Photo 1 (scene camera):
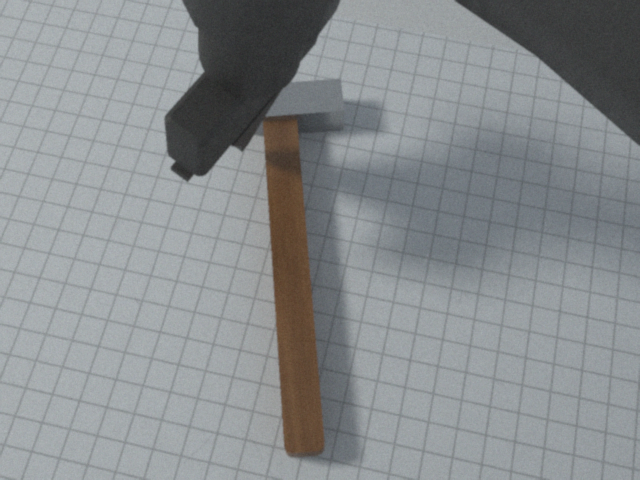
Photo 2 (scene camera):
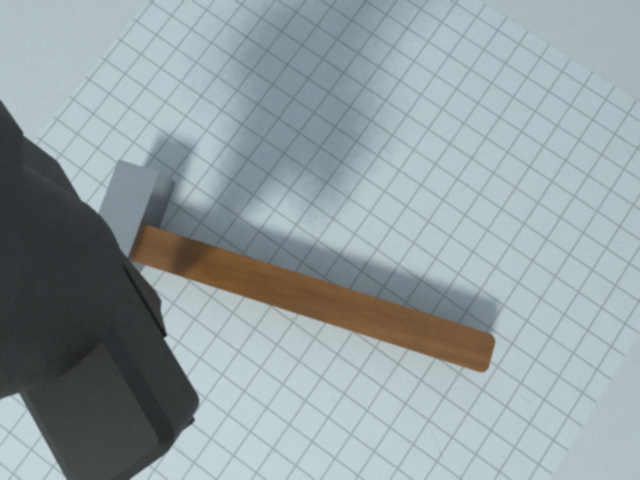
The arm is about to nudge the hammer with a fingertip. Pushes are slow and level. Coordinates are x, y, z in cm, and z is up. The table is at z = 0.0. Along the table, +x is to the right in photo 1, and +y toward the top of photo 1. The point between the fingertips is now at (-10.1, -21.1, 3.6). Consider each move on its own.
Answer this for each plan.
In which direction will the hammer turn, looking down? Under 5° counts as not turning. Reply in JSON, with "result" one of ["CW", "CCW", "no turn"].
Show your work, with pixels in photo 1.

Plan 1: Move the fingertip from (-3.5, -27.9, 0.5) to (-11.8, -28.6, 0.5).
Center of mass: (285, 128)
Path: (337, 257) to (211, 267)
Looking along the push, its line passes 9.7 cm left of the center of mass.
Pushing on the left turns it clockwise.
Answer: {"result": "CW"}

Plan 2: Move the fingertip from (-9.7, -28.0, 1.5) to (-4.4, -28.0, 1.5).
Center of mass: (285, 128)
Path: (243, 253) to (323, 252)
Looking along the push, its line passes 9.5 cm right of the center of mass.
Pushing on the right turns it counterclockwise.
Answer: {"result": "CCW"}

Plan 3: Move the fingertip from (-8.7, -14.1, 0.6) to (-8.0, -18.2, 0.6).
Center of mass: (285, 128)
Path: (265, 81) to (273, 130)
Looking along the push, its line passes 0.8 cm right of the center of mass.
Pushing on the right turns it counterclockwise.
Answer: {"result": "CCW"}

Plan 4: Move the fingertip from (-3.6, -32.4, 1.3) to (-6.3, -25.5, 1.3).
Center of mass: (285, 128)
Path: (336, 319) to (295, 219)
Looking along the push, its line passes 1.8 cm left of the center of mass.
Pushing on the left turns it clockwise.
Answer: {"result": "CW"}

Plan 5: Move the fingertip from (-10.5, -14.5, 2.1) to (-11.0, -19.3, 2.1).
Center of mass: (285, 128)
Path: (237, 74) to (228, 132)
Looking along the push, its line passes 3.7 cm right of the center of mass.
Pushing on the right turns it counterclockwise.
Answer: {"result": "CCW"}

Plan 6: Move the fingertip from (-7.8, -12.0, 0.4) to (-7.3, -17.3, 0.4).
Center of mass: (285, 128)
Path: (278, 59) to (282, 120)
Looking along the push, its line passes 0.1 cm right of the center of mass.
That leaves almost no lever to turn it.
Answer: {"result": "no turn"}

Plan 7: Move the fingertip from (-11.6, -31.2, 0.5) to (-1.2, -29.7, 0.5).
Center of mass: (285, 128)
Path: (212, 305) to (373, 283)
Looking along the push, its line passes 12.0 cm right of the center of mass.
Pushing on the right turns it counterclockwise.
Answer: {"result": "CCW"}
